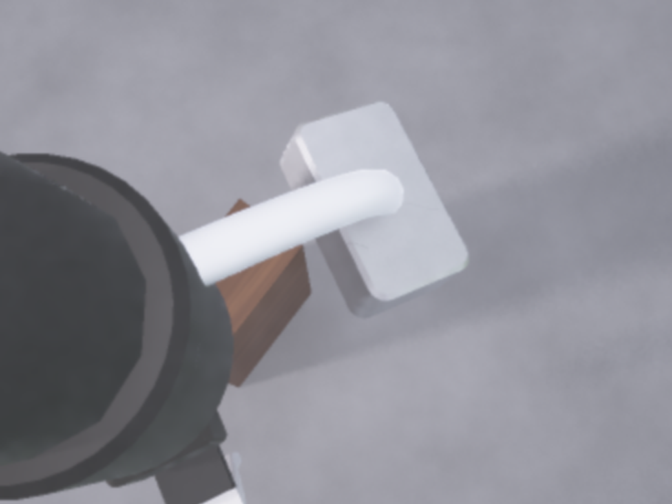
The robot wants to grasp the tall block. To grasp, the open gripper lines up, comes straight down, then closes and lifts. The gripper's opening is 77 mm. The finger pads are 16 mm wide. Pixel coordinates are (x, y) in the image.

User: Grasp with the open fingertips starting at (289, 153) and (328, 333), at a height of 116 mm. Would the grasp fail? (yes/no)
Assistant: yes
